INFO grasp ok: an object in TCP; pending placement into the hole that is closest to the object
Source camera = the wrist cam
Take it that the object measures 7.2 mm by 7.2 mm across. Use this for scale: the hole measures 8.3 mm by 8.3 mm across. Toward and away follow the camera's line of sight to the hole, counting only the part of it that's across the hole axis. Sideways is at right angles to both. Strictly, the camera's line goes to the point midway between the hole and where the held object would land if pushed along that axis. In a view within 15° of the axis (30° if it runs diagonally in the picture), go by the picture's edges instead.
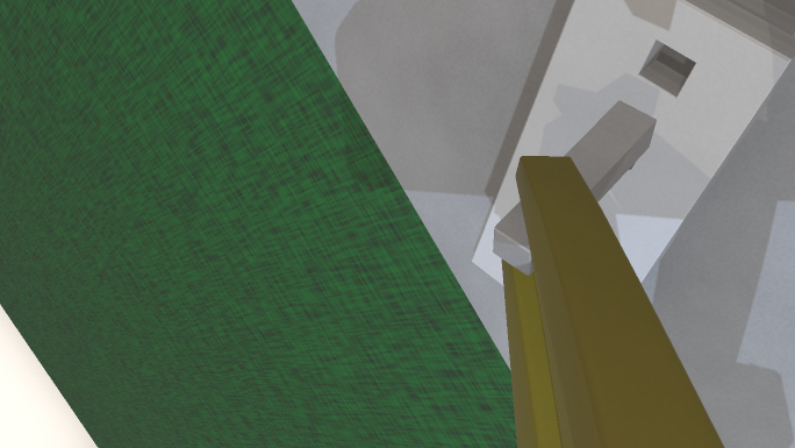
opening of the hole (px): x=666, y=68
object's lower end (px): x=635, y=123
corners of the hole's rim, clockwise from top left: x=655, y=39, x=695, y=63, x=676, y=97, x=638, y=74
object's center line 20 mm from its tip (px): x=565, y=195
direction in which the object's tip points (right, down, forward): [0.70, -0.63, 0.34]
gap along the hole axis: 17.5 mm
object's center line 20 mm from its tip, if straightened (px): x=572, y=178
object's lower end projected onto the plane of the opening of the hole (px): x=683, y=80
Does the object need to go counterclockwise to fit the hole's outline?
No
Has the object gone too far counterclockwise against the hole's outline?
Yes
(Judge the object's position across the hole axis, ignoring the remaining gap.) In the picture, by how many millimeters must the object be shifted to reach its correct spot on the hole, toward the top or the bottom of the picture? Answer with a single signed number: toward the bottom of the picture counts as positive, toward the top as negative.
-3.6 mm
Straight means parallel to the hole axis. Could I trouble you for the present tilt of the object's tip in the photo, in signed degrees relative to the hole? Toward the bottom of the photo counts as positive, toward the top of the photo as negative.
-4.1°
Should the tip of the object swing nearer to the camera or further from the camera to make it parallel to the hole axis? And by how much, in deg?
12.1° further
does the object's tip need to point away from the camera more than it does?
yes
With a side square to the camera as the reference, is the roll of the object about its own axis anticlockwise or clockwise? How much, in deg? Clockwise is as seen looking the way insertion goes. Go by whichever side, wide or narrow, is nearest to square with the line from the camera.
19.2° anticlockwise
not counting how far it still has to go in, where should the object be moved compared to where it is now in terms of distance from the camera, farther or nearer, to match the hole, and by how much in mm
farther, 0.9 mm
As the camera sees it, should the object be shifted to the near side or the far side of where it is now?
the far side
